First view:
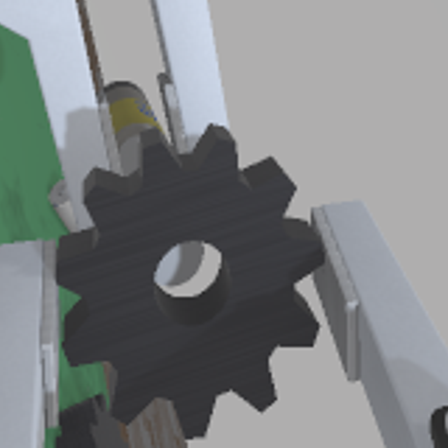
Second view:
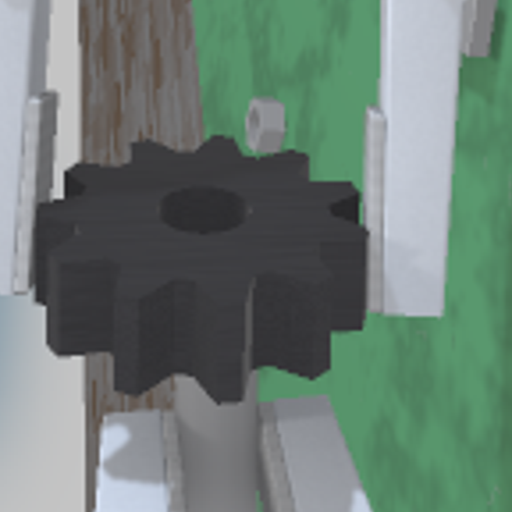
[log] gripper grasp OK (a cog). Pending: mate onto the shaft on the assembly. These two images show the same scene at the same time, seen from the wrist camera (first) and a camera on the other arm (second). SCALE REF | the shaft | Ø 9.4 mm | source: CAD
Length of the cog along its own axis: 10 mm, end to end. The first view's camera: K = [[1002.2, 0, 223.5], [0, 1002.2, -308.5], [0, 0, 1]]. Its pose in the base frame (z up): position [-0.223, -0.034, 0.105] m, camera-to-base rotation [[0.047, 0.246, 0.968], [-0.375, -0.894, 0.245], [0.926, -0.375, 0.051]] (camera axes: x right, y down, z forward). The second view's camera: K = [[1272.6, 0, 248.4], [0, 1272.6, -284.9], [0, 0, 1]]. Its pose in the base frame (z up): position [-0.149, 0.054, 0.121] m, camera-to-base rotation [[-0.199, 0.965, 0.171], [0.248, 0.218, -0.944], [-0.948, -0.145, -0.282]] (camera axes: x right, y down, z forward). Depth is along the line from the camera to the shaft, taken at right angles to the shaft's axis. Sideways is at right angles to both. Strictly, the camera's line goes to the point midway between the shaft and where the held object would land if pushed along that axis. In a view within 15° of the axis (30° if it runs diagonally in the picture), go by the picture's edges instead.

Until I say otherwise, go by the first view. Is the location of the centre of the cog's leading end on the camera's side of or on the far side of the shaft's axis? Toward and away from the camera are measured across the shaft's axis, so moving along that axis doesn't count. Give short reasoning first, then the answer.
The first view: leading end at [185, 257], shaft at [172, 251]
The second view: leading end at [201, 296], shaft at [215, 314]
Let g be the gap along the axis, d the offset away from the first view's camera, and s the offset to the right in the first view
s ≈ 1.4 mm
In the first view it looks 1.5 mm out along the axis: 0.3 g + 0.95 d - 0.01 s = 1.5
In the second view it looks 1.9 mm out along the axis: 0.84 g + 0.52 d - 0.13 s = 1.9
Solving: g = 1.9 mm, d = 1.0 mm
Final answer: far side

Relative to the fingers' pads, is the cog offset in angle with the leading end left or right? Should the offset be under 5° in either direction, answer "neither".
neither
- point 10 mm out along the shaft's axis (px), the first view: [180, 274]
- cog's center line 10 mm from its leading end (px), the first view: [192, 282]
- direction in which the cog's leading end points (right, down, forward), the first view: [-0.13, 0.21, 0.97]
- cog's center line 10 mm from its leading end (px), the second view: [203, 213]
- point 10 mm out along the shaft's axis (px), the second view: [214, 231]
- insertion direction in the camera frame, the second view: [0.01, 0.99, 0.13]
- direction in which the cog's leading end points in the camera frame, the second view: [-0.03, 0.99, 0.12]
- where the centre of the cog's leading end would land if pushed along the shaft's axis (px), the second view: [201, 311]
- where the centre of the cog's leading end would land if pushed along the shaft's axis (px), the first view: [183, 254]
